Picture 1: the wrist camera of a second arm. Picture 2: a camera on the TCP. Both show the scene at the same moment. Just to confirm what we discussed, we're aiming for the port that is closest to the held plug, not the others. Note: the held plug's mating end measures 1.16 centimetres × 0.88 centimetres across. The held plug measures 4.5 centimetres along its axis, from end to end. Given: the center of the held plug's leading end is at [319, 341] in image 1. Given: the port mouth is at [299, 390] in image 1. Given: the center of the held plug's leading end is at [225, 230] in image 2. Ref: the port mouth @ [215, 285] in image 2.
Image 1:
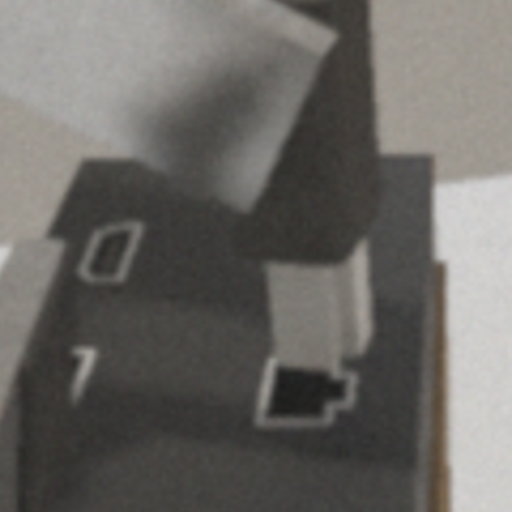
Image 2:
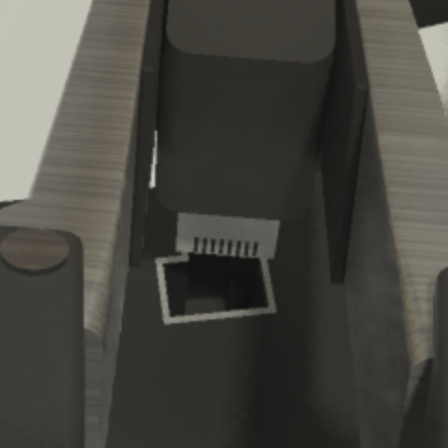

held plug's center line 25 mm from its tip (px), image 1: [303, 148]
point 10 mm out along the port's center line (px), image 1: [293, 318]
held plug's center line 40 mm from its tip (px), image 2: [248, 35]
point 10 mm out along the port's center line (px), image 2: [219, 245]
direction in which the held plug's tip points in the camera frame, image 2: [-0.02, 0.67, 0.74]
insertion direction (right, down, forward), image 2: [-0.02, 0.68, 0.74]
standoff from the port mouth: 7.7 mm
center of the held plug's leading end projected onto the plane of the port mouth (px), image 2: [222, 262]
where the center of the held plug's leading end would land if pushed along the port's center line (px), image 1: [323, 397]
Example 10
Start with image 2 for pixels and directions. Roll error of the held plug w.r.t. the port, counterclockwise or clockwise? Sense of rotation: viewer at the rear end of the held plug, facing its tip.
clockwise
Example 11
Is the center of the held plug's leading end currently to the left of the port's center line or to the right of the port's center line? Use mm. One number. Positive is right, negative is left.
0.6
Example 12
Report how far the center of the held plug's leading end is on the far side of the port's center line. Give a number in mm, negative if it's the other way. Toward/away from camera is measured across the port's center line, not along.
3.2
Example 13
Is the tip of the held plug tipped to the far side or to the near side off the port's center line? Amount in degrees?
far side, 0.6°
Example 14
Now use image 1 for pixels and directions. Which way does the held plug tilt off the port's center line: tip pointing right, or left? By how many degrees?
right, 0.6°
